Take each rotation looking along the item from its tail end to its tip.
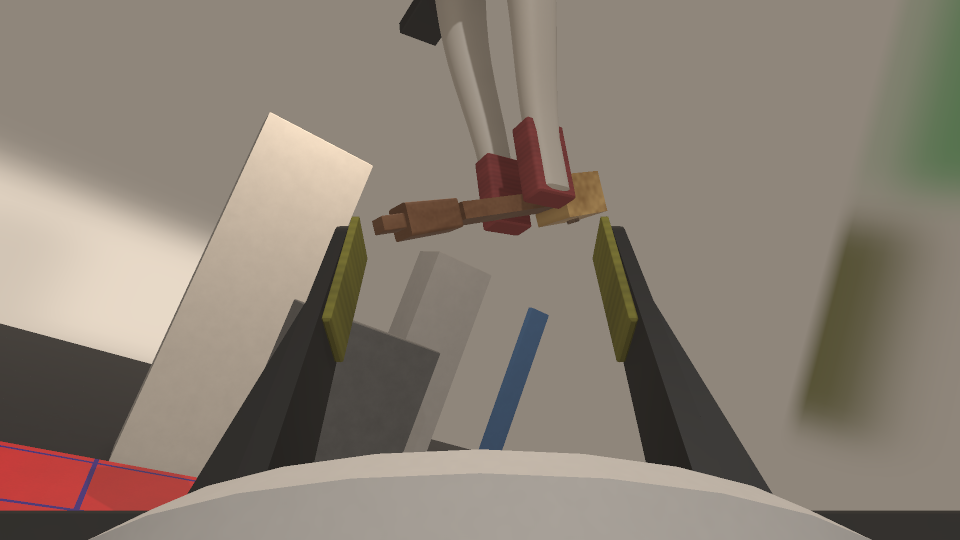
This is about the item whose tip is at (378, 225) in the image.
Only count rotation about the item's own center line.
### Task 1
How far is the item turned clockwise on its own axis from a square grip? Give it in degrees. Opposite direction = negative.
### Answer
-11
